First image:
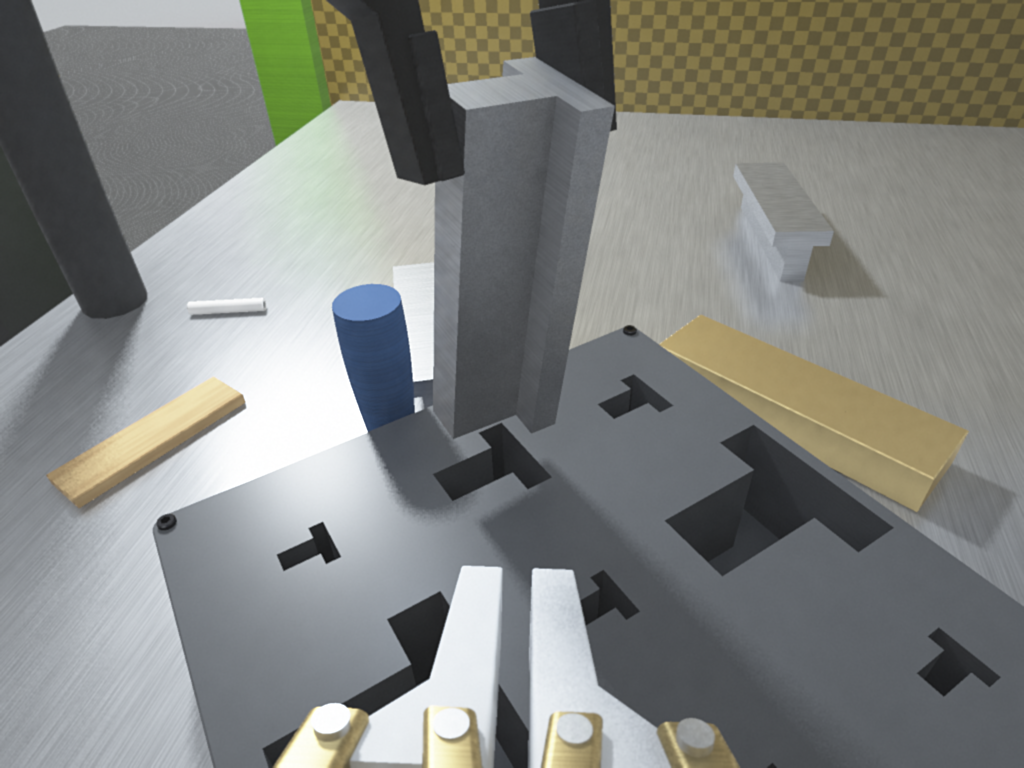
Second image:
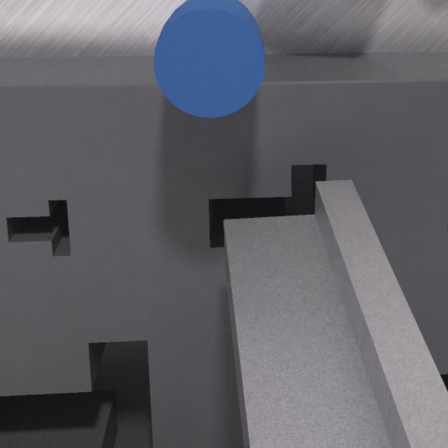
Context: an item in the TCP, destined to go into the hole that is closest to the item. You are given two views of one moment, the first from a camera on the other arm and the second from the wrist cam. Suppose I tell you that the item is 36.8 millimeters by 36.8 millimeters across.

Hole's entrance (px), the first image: [485, 467]
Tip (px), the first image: [486, 408]
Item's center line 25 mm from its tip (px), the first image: [491, 357]
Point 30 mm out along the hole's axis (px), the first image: [480, 409]
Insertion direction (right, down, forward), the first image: [0.03, 0.78, 0.63]
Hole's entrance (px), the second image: [268, 221]
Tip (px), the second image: [287, 240]
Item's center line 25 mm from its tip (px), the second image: [299, 286]
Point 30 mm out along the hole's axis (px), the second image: [272, 259]
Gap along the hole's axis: 25.5 mm
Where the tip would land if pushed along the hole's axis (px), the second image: [282, 209]
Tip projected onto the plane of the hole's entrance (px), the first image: [490, 456]
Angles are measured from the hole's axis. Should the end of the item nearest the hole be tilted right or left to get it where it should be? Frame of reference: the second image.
right
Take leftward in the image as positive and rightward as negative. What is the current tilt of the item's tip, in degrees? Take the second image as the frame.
3°
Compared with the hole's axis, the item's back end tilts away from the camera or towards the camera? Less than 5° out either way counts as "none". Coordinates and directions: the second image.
Away
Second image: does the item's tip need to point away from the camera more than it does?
yes
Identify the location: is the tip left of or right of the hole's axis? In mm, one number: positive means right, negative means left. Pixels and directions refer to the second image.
5.1
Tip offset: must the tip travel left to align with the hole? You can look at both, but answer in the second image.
Yes
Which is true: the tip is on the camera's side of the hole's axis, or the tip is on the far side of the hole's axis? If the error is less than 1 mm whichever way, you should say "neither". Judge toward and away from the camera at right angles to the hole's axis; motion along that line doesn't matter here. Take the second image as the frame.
Camera's side
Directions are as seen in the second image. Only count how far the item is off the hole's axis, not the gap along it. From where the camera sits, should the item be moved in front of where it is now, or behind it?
behind
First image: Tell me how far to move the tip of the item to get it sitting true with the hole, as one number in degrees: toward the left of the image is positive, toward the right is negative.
-6°
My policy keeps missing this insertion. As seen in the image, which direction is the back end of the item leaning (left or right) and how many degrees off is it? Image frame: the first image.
Right, 6 degrees
